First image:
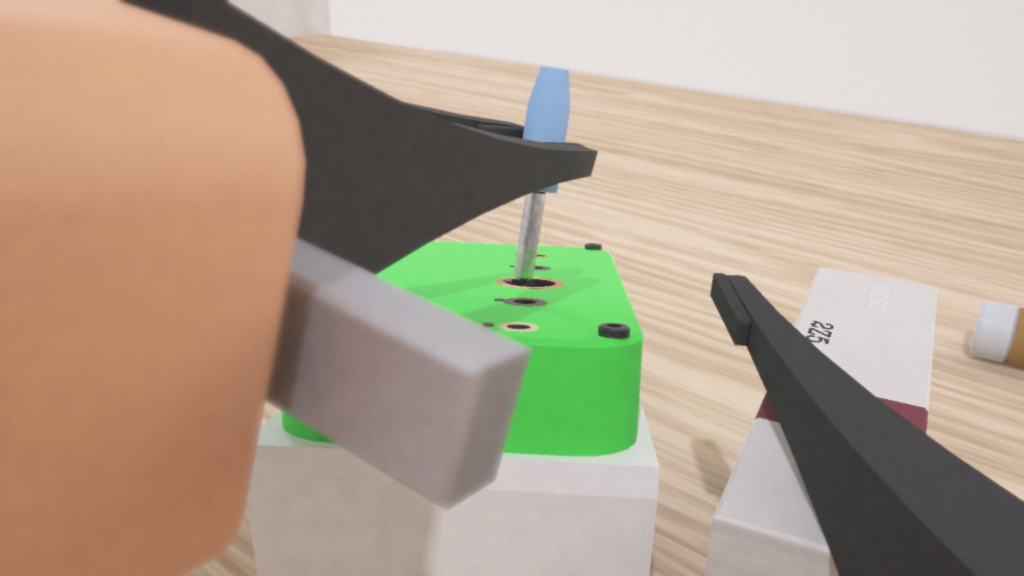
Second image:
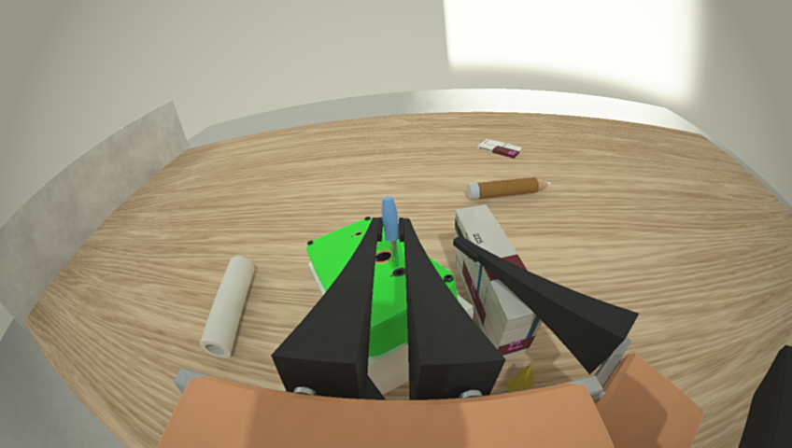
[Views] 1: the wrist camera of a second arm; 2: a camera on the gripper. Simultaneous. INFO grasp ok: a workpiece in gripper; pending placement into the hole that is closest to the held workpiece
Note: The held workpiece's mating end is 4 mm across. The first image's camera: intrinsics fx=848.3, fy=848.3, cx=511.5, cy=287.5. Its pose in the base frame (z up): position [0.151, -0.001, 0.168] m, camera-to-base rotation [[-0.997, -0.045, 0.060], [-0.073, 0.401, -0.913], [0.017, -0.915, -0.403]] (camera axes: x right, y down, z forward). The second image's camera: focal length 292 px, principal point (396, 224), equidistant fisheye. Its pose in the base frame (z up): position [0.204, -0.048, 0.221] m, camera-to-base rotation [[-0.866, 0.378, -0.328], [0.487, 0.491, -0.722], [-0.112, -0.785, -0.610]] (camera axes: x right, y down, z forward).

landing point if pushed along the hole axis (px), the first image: (522, 300)
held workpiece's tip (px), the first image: (522, 279)
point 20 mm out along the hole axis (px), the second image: (391, 242)
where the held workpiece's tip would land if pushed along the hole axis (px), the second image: (397, 271)
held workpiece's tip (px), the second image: (396, 265)
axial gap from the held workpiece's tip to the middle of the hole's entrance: 4.4 mm
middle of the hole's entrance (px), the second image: (399, 272)
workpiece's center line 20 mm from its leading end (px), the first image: (538, 178)
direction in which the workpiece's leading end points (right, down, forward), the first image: [-0.14, 0.97, 0.22]
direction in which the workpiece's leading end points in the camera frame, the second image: [0.11, 0.90, 0.41]
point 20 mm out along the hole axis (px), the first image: (528, 200)
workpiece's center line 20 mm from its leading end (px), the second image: (392, 234)
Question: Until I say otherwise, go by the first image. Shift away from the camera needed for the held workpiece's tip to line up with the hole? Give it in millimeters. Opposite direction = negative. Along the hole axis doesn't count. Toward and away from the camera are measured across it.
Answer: -1.0
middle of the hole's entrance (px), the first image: (525, 301)
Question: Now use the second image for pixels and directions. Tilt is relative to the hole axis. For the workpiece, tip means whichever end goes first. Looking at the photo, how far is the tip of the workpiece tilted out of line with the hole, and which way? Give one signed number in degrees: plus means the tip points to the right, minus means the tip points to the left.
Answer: -7°
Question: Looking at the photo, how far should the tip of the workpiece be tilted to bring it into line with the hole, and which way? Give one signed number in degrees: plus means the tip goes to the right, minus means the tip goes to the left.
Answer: 7°
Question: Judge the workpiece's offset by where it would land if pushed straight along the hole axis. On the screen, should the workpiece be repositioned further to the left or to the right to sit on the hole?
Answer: It should be repositioned further to the right.
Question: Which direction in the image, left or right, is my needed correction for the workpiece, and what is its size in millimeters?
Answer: Right, 0.9 mm
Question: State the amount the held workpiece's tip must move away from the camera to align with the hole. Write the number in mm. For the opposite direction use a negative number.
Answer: -0.7
